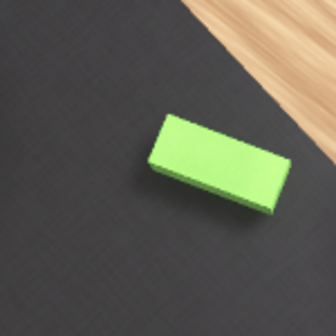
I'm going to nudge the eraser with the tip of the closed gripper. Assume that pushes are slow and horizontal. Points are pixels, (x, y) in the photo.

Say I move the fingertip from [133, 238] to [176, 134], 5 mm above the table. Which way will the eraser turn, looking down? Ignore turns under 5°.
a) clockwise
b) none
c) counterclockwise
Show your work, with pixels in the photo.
In the photo, it goes mostly up.
The center of mass is at [220, 165].
The push's line passes left of the center of mass.
Pushing up, left of the center of mass, turns it clockwise.
Answer: a
